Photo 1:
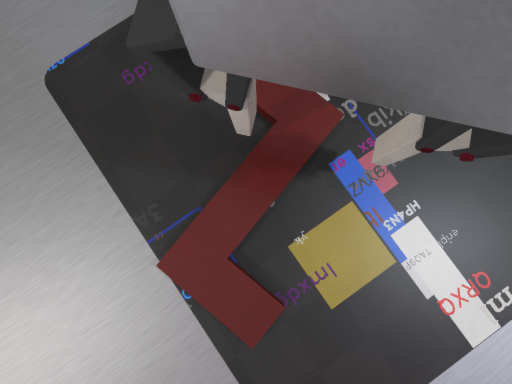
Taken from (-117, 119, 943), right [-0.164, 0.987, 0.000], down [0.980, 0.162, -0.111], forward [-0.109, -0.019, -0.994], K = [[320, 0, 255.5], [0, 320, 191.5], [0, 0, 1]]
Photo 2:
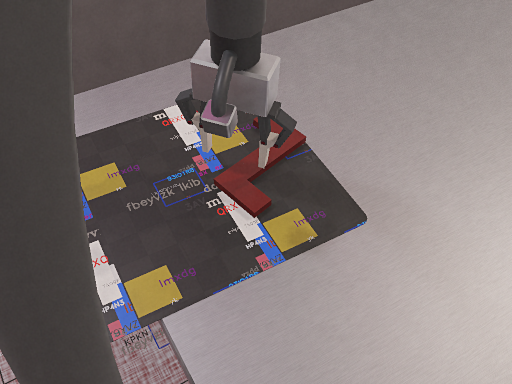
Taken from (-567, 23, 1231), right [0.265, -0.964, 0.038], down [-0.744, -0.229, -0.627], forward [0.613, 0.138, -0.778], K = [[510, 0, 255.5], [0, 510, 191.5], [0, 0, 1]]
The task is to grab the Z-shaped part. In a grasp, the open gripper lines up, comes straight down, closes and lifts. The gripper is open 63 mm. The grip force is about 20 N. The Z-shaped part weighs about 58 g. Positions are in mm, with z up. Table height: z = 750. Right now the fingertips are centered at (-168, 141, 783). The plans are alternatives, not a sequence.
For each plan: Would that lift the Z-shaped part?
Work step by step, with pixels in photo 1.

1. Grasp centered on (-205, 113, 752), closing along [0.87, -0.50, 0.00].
Open fingertips: (236, 123) and (300, 48)
Their height above the table: 2 mm
Way in: clear.
The fingers overlap it by 8 mm from their tips.
Width at the pads: 27 mm
Once gripped, the pads press on it head-on.
Weight: about 58 g
Center of mass: (252, 189), 63 mm horizontally from the middle of where it's gripped
The pads can hold that.
Answer: Yes

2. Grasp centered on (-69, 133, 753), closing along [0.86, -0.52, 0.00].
Open fingertips: (229, 359) and (301, 272)
Their height above the table: 3 mm
Way in: clear.
The fingers overlap it by 7 mm from their tips.
Width at the pads: 28 mm
Once gripped, the pads press on it head-on.
Weight: about 58 g
Center of mass: (252, 189), 75 mm horizontally from the middle of where it's gripped
The pads can hold that.
Answer: Yes

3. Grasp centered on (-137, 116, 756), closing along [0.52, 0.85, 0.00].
Open fingertips: (216, 159) and (297, 228)
Their height above the table: 6 mm
Way in: clear.
The fingers overlap it by 5 mm from their tips.
Width at the pads: 27 mm
Once gripped, the pads press on it head-on.
Weight: about 58 g
Center of mass: (252, 189), 1 mm horizontally from the middle of where it's gripped
The pads can hold that.
Answer: Yes

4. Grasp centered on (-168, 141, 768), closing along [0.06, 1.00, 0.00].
Open fingertips: (253, 132) and (363, 156)
Their height above the table: 18 mm
Way in: clear.
Between the pads: nothing. They close 7 mm short of it.
Answer: No

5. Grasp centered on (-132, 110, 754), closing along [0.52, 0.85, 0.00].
Open fingertips: (204, 165) and (284, 234)
Their height above the table: 4 mm
Way in: clear.
The fingers overlap it by 6 mm from their tips.
Width at the pads: 28 mm
Once gripped, the pads press on it head-on.
Weight: about 58 g
Center of mass: (252, 189), 8 mm horizontally from the middle of where it's gripped
The pads can hold that.
Answer: Yes
